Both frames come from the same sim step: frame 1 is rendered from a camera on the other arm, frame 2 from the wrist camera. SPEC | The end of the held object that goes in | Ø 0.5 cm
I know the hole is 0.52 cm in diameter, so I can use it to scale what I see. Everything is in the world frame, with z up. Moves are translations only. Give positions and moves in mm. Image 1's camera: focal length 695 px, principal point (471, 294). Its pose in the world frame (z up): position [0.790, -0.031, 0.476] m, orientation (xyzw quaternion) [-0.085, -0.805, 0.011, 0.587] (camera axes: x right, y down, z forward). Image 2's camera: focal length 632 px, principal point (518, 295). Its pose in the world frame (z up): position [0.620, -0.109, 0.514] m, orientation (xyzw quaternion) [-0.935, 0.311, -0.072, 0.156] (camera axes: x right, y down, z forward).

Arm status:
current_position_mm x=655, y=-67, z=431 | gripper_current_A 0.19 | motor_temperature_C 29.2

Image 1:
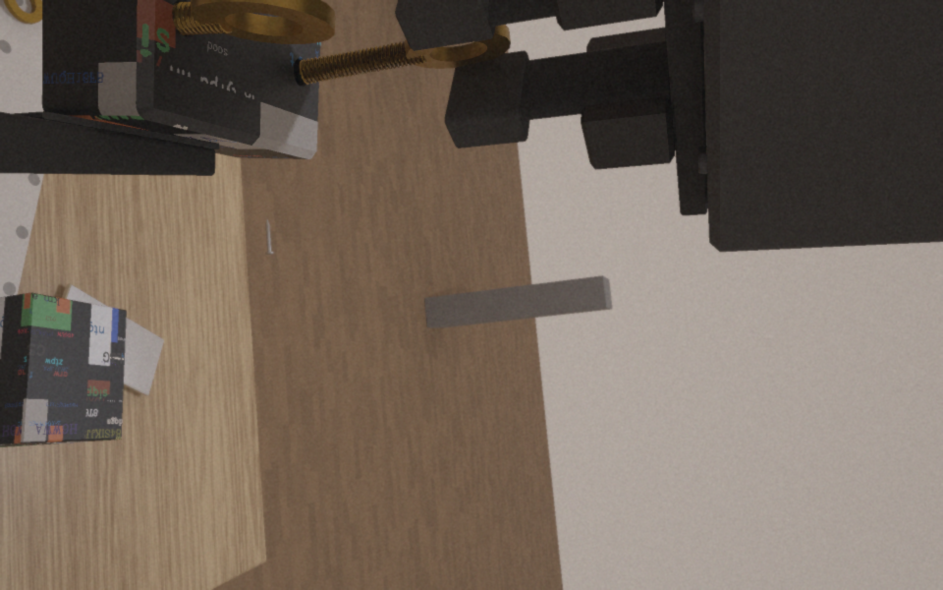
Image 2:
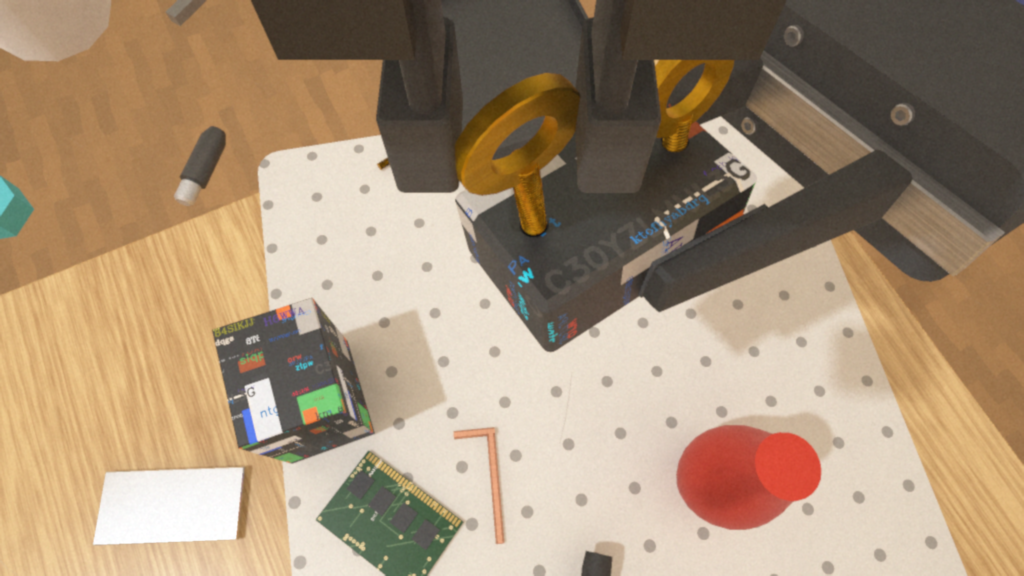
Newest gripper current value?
0.19 A
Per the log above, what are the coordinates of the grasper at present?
x=655, y=-67, z=431
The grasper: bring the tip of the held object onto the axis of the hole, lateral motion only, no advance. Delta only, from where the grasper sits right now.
x=0, y=0, z=0
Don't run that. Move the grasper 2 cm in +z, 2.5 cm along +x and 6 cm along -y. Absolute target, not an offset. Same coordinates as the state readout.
x=680, y=-127, z=451
